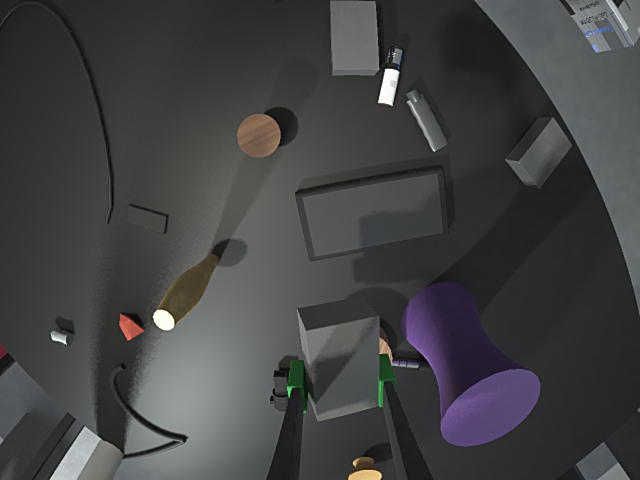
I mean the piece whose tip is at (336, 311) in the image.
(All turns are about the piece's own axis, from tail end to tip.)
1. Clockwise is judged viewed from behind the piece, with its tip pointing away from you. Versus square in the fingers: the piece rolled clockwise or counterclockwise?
Clockwise
